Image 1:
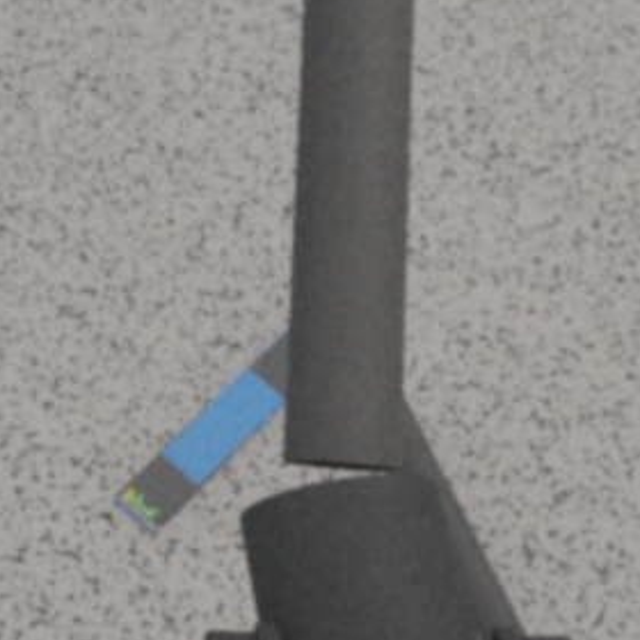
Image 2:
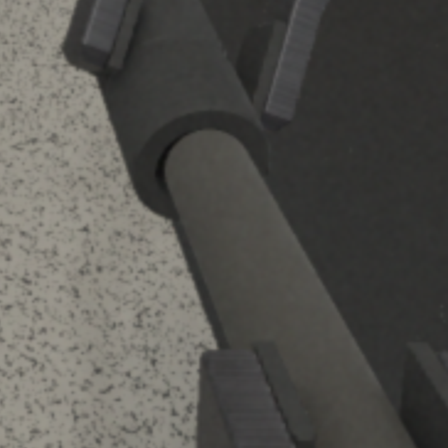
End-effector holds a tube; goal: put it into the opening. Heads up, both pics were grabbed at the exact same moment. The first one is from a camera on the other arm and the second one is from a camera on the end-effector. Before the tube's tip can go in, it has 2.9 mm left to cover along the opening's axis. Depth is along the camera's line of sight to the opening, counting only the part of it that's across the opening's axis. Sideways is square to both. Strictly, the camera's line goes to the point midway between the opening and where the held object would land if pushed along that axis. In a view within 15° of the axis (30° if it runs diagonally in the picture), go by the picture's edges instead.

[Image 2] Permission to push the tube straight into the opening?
Not yet. Tilt the tube's rear end 17° farther from the camera, pivoting on its tip. Shift the tube 1 mm left and 2 mm farther from the camera. Then push it straight in.
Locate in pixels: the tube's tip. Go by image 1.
[341, 466]
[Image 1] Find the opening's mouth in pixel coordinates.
[336, 500]
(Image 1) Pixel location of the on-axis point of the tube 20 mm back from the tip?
[348, 261]
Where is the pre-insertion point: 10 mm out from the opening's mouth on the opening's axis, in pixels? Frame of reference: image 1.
[314, 401]
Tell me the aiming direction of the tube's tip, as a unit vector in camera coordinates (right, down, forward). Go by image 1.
[-0.09, 0.98, -0.19]
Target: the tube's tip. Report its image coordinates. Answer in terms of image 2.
[207, 170]
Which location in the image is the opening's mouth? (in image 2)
[201, 167]
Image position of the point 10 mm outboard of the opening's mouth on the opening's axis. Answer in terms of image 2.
[221, 215]
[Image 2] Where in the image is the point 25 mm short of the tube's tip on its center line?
[245, 249]
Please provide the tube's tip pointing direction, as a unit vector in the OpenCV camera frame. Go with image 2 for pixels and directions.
[-0.01, -0.21, 0.98]
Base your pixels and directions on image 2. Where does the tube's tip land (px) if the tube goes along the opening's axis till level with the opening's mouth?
[202, 157]
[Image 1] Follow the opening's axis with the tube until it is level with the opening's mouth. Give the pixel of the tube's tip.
[347, 495]
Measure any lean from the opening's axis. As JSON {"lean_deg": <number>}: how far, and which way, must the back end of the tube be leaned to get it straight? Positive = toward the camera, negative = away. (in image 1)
{"lean_deg": -9}
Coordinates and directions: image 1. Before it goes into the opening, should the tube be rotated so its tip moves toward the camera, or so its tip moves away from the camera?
It should be rotated so its tip moves toward the camera.
